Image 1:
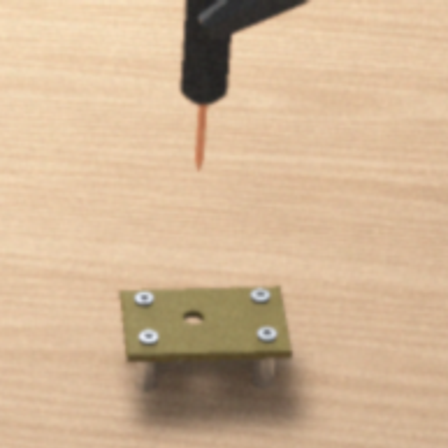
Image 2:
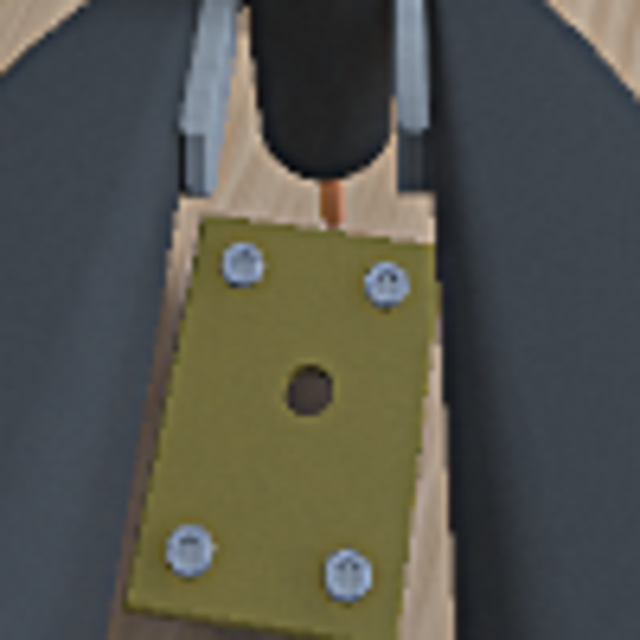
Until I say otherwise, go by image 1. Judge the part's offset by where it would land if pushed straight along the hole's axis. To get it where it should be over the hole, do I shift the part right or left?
right
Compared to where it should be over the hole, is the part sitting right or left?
left
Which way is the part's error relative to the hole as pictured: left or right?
Left
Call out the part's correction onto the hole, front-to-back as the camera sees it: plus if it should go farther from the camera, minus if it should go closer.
-3.5 mm
